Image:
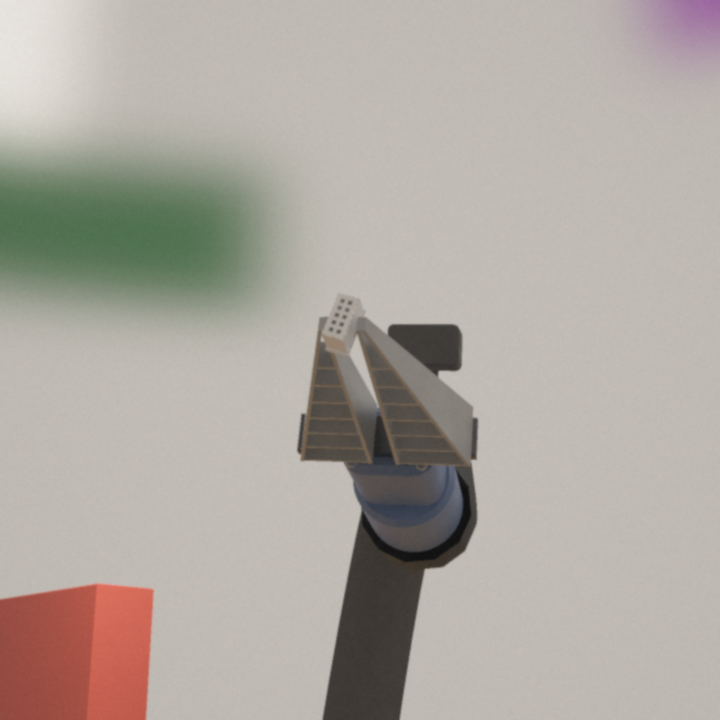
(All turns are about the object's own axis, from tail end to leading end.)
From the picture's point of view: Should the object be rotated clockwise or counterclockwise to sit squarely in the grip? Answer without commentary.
counterclockwise
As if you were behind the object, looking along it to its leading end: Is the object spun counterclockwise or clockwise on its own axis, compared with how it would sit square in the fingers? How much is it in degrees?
15.4 degrees counterclockwise
